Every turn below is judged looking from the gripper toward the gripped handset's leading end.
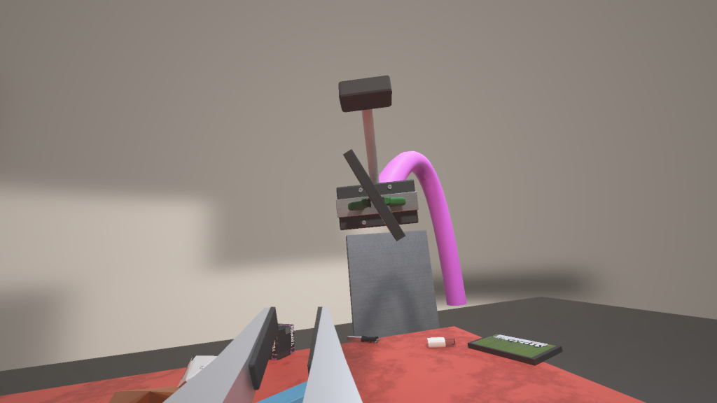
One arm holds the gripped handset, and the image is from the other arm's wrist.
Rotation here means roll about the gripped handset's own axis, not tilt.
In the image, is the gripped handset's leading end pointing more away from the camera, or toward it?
toward

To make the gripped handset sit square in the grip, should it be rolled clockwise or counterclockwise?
counterclockwise
